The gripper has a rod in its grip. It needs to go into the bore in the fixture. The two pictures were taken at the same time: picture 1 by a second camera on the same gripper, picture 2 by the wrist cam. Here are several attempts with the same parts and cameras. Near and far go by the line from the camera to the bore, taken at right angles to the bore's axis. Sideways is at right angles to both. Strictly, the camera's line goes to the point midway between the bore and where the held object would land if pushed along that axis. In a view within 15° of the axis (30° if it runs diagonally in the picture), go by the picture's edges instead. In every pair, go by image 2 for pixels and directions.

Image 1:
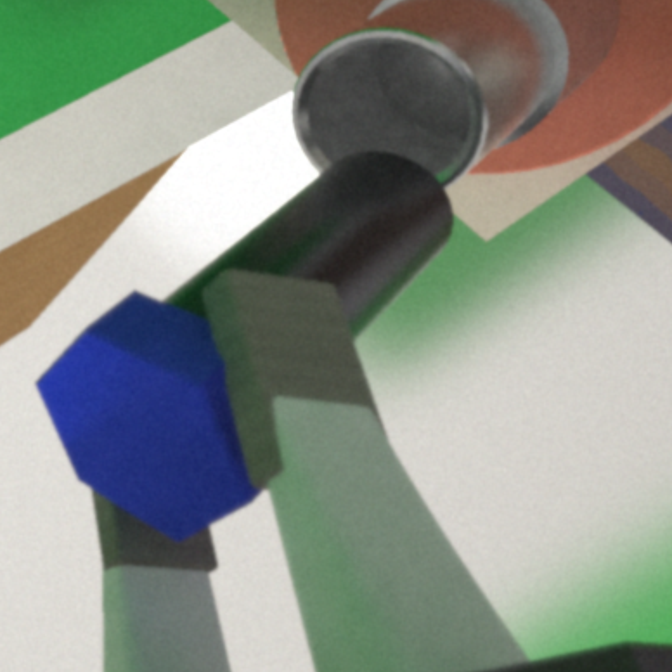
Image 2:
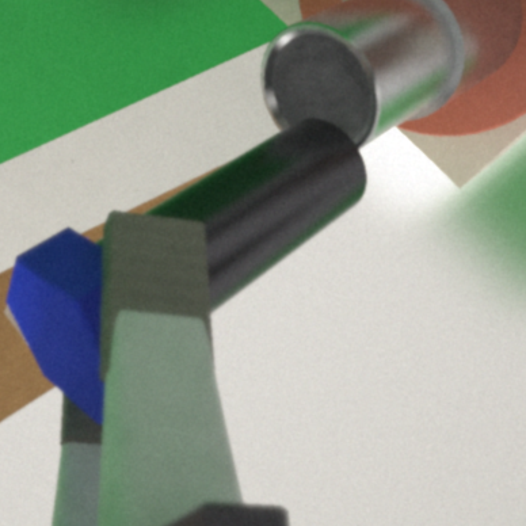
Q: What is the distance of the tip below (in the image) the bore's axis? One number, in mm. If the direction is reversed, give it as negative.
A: 14.6
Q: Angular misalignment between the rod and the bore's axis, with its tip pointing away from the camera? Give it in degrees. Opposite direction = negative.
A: 0
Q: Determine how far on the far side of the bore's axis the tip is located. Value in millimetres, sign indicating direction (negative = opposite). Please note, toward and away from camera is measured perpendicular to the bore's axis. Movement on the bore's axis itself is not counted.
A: 7.7
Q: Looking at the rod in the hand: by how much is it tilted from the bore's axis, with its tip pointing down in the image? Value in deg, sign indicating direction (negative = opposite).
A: -1
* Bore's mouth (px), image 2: (314, 93)
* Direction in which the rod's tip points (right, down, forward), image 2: [0.74, -0.43, 0.51]

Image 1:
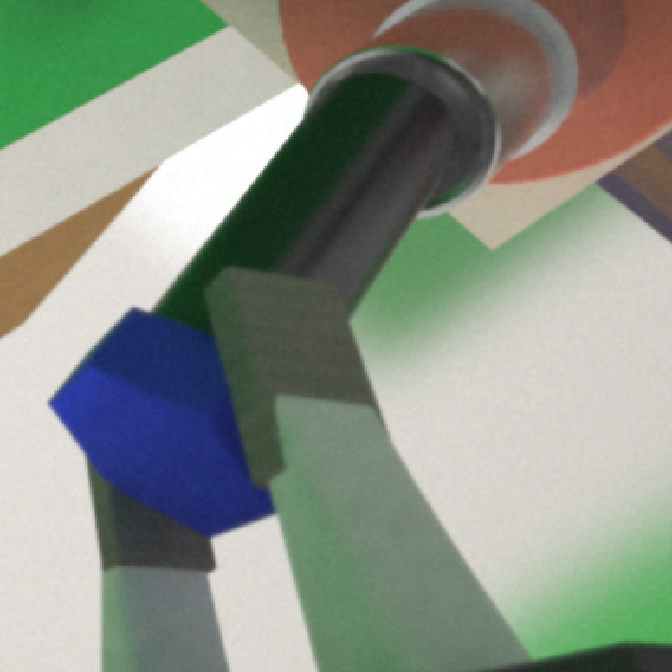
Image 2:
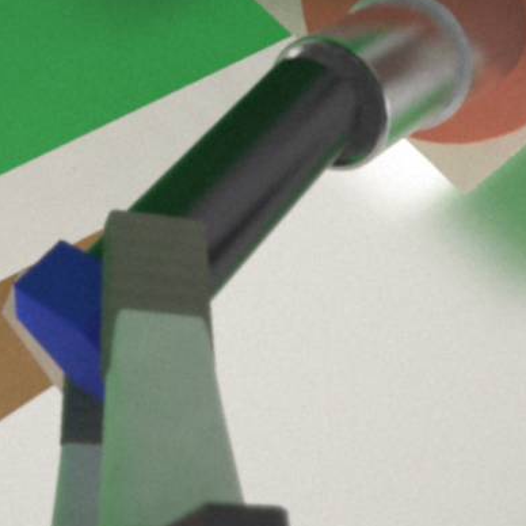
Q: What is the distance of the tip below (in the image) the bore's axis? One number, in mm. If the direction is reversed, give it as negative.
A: -2.0
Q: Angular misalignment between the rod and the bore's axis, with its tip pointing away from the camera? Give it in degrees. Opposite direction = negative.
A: -6
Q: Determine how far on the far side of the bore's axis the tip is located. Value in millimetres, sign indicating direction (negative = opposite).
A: -0.7
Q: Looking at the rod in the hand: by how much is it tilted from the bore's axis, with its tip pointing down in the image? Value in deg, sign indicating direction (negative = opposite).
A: -13
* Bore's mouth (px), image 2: (323, 106)
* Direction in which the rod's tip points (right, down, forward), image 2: [0.65, -0.64, 0.41]

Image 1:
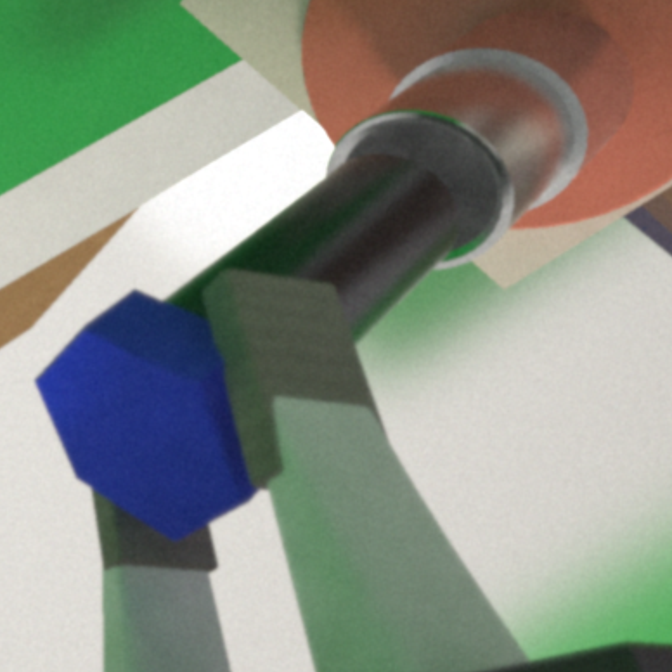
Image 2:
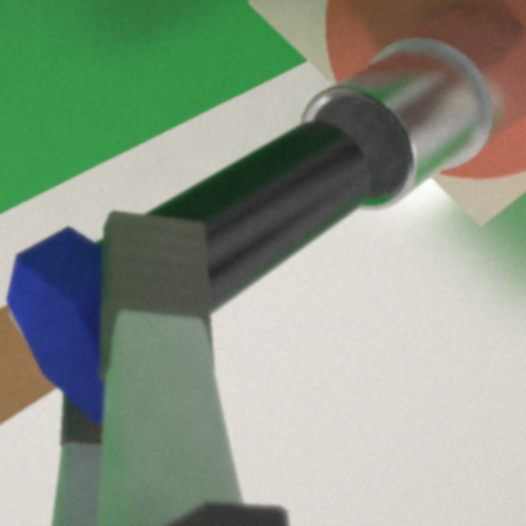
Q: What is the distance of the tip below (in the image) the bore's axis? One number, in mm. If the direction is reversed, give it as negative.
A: 0.0
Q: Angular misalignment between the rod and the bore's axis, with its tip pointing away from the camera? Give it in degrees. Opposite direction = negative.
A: 0
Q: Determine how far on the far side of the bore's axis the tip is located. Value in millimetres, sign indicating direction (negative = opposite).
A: 0.0
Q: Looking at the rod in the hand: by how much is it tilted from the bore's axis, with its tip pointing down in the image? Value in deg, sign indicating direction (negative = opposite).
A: 0
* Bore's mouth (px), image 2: (352, 150)
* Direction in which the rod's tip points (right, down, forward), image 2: [0.75, -0.42, 0.50]
